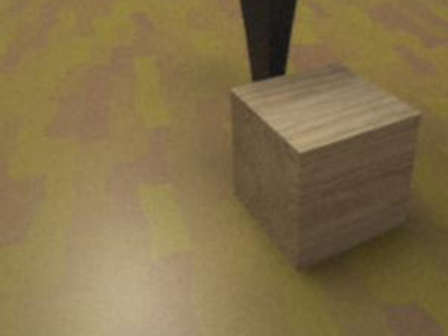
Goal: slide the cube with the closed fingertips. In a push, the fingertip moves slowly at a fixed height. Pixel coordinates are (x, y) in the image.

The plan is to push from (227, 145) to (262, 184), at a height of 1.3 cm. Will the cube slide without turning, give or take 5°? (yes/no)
no
